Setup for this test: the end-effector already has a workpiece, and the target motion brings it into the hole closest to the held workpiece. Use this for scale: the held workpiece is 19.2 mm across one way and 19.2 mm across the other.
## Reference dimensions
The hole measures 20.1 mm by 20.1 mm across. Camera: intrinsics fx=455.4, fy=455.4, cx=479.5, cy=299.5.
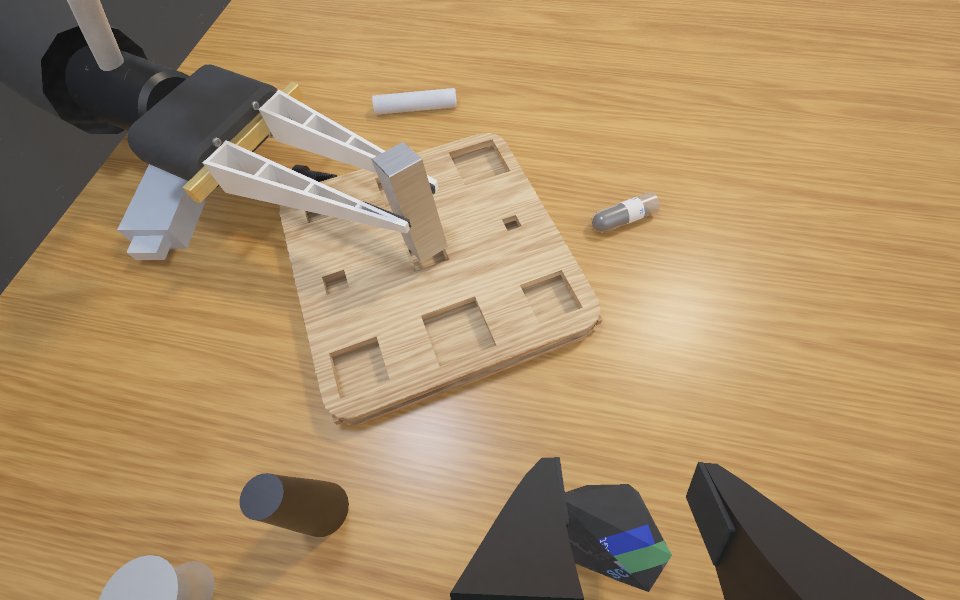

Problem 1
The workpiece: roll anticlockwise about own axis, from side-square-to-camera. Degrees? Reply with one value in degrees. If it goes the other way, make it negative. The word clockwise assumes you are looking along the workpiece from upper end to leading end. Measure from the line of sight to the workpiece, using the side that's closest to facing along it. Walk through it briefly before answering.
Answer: Across its leading end, its midline runs from [414, 254] to [439, 238]
Square to the camera, that would run from [412, 251] to [440, 241]
So it's rolled about 17° anticlockwise
=> 17

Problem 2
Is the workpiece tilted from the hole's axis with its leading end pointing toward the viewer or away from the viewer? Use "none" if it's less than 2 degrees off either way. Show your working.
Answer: If it were straight, the workpiece would be seen about 36° from end-on
It's seen about 44° from end-on
Its upper end leans 44 - 36 = 8° away from the viewer, so its leading end points toward the viewer
=> Toward

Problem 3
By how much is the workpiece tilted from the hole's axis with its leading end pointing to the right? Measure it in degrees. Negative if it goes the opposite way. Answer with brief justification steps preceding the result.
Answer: Leading end at [426, 246]
50 mm back along its center line: [404, 183]
If it were straight, that would be at [413, 190]
The difference has a component of 7.0 px to the left
At about 1.92 px/mm, that's 7.0 / 1.92 = 3.6 mm
Its upper end leans asin(3.6 / 50) = 4° that way, so its leading end points to the right
=> 4

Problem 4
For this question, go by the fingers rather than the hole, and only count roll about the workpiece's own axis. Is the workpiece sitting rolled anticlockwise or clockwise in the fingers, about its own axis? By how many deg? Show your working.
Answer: Across its leading end, its midline runs from [414, 254] to [439, 238]
Square in the fingers, that would run from [419, 257] to [434, 235]
So it's rolled about 27° clockwise
=> Clockwise, 27 degrees

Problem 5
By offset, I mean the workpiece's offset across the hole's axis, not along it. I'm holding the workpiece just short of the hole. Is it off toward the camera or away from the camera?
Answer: It's off toward the camera.

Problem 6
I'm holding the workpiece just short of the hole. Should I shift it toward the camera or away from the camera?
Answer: I should shift it away from the camera.

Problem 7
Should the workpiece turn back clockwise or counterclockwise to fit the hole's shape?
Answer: clockwise
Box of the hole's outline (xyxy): [406, 234, 446, 269]
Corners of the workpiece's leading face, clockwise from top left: [407, 245], [431, 230], [447, 247], [421, 262]
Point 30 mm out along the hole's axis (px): [419, 222]
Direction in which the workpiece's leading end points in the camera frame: [0.13, 0.56, 0.82]
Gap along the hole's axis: 9.1 mm
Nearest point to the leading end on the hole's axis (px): [424, 243]
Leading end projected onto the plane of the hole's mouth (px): [428, 254]
